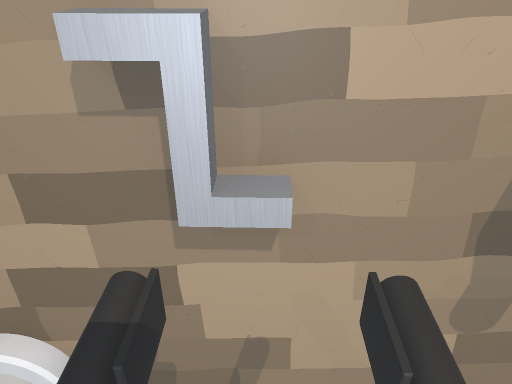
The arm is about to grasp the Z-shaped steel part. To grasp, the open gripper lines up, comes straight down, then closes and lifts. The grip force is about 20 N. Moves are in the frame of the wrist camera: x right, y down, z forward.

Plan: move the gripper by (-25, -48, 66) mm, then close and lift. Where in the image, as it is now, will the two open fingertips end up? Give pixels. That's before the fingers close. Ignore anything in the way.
(142, 153) and (268, 155)

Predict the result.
It's held firmly, and lifts cleanly.

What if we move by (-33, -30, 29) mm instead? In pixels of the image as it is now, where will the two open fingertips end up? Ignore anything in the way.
(92, 193) and (251, 195)

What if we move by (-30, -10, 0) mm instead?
(60, 260) and (259, 263)
